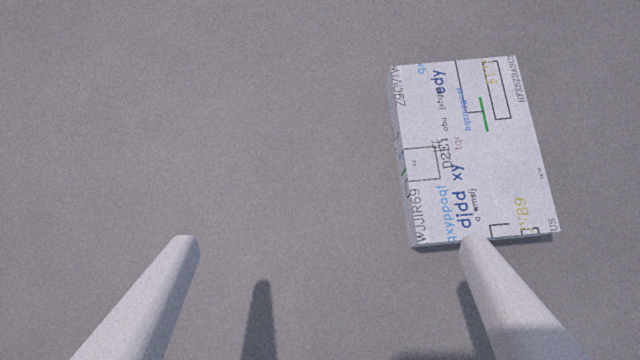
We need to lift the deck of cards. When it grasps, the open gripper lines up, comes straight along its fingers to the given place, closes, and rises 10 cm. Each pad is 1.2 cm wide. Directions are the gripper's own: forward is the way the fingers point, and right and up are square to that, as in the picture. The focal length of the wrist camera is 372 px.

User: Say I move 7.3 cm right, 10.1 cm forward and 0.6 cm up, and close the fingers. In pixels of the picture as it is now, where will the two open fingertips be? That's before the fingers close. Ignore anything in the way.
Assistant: (387, 101) and (546, 100)

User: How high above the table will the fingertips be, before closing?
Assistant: 0.8 cm

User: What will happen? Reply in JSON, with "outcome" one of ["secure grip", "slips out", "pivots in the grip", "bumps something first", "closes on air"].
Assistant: {"outcome": "secure grip"}

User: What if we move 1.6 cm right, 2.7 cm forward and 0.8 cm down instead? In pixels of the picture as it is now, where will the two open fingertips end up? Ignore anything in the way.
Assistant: (261, 211) and (476, 211)

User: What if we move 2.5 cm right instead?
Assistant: (276, 246) and (540, 246)

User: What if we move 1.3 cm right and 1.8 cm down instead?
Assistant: (246, 283) and (488, 284)

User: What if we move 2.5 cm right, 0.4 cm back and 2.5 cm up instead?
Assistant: (266, 188) and (576, 188)

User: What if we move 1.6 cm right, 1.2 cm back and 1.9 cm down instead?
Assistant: (250, 314) and (511, 316)

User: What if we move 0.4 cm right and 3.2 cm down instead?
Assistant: (227, 309) and (453, 310)
